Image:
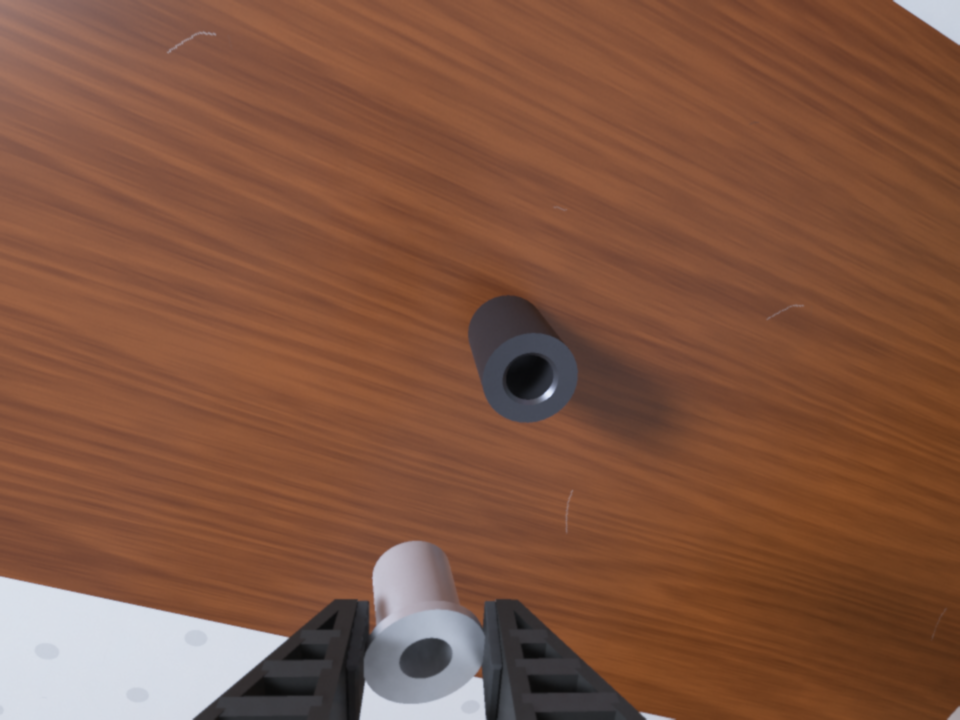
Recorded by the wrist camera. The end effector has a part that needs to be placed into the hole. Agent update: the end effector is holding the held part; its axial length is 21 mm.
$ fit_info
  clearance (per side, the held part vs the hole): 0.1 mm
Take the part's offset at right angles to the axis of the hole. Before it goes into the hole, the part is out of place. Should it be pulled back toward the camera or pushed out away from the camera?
Pulled back
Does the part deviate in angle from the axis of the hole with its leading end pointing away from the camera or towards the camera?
towards
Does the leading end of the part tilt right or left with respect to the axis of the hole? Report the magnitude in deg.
6° left
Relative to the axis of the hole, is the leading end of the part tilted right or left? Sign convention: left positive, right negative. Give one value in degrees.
6
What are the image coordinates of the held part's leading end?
(411, 572)
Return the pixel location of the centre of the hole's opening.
(530, 379)
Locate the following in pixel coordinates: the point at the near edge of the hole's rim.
(526, 357)
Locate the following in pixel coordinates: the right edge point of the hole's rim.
(554, 373)
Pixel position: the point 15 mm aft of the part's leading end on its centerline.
(421, 629)
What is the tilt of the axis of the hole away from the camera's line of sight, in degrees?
26
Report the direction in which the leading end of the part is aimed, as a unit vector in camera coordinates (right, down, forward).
[-0.23, -0.36, 0.90]
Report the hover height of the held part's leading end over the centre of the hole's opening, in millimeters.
73
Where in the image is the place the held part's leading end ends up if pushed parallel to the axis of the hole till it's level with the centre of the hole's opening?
(411, 416)
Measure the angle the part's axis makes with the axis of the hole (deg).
7
